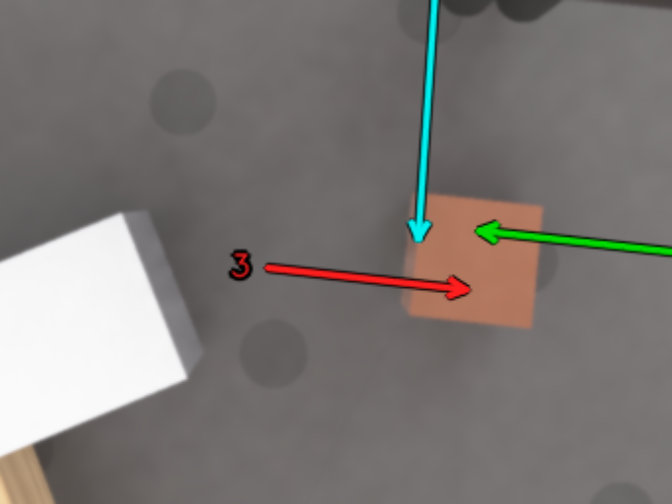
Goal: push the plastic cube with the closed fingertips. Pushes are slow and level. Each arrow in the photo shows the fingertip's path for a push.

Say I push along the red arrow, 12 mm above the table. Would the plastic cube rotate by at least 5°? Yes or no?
Yes
